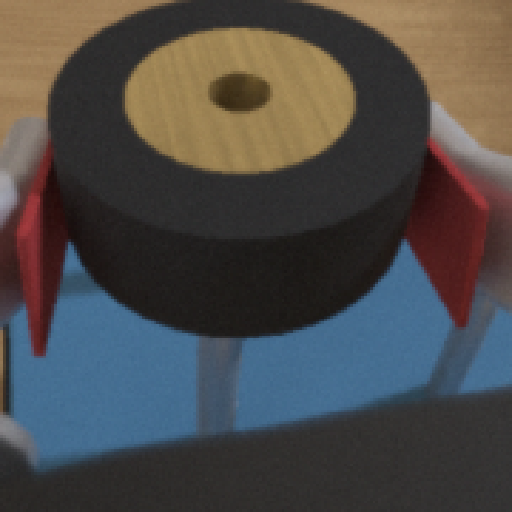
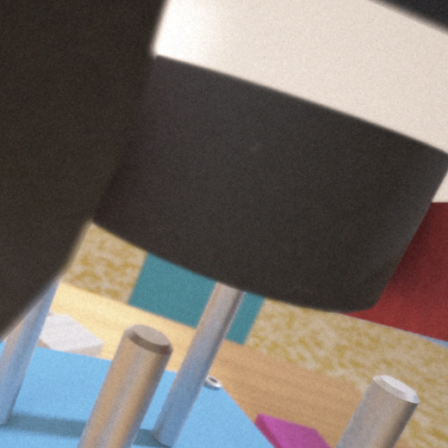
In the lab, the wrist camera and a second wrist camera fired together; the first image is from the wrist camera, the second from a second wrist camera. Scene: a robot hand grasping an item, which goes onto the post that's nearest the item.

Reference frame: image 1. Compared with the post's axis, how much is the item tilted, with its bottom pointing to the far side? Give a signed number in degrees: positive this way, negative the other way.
2
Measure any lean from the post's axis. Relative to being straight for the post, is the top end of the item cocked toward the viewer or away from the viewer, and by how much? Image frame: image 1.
Toward the viewer, 2°
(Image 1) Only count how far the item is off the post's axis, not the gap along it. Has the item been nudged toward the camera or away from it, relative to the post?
Away from it
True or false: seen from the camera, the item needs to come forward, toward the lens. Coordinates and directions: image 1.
True
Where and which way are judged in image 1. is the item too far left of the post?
no
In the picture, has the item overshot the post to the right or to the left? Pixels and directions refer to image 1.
It has overshot to the right.
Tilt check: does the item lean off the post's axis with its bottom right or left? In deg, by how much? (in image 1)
right, 1 deg
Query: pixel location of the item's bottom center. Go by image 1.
x=237, y=200
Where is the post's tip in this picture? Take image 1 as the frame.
x=222, y=290
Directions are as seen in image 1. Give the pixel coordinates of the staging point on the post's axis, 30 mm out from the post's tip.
x=228, y=129
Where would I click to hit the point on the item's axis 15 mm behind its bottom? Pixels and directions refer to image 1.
x=239, y=113
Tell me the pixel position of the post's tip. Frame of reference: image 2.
x=151, y=334
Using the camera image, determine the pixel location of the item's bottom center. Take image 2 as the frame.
x=197, y=227
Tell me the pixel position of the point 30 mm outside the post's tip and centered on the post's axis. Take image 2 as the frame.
x=240, y=121
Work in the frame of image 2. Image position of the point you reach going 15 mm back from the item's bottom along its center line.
x=242, y=121
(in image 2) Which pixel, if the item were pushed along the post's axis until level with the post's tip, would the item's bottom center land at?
x=156, y=326
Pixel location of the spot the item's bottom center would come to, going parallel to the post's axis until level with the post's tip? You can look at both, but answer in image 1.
x=233, y=273
